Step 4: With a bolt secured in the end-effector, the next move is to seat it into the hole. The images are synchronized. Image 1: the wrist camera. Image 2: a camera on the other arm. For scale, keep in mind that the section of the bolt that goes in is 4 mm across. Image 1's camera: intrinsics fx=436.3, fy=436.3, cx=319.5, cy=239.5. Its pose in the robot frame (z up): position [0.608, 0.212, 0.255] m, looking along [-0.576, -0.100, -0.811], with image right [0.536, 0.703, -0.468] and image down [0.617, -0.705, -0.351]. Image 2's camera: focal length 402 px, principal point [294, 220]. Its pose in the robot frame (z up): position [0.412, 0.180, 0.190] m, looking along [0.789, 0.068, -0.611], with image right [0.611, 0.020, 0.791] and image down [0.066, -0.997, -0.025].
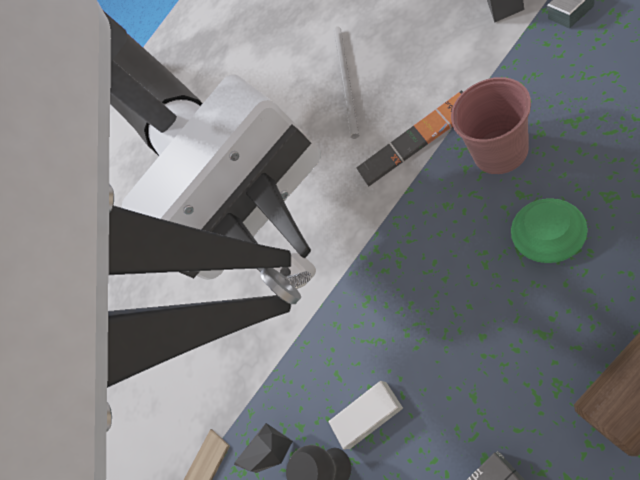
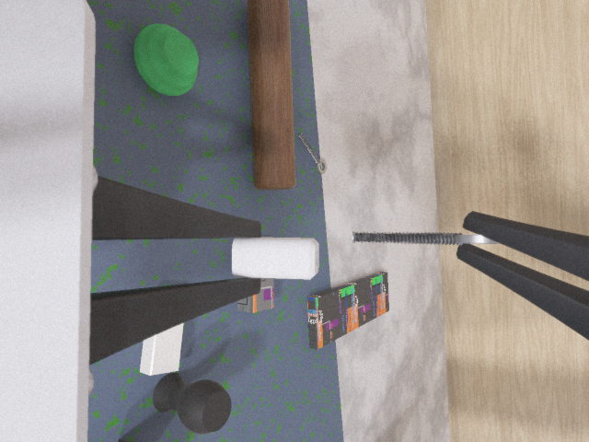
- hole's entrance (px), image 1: [285, 272]
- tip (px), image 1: [306, 276]
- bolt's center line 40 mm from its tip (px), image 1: [278, 286]
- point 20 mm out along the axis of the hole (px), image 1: [271, 275]
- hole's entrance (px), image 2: [316, 258]
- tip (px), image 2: [352, 237]
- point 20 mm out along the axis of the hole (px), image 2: [384, 259]
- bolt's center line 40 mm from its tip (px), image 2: [486, 239]
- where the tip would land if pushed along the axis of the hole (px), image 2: [319, 236]
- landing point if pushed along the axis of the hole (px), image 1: [311, 274]

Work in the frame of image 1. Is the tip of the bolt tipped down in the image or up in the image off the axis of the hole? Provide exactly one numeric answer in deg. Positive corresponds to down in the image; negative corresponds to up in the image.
0.0
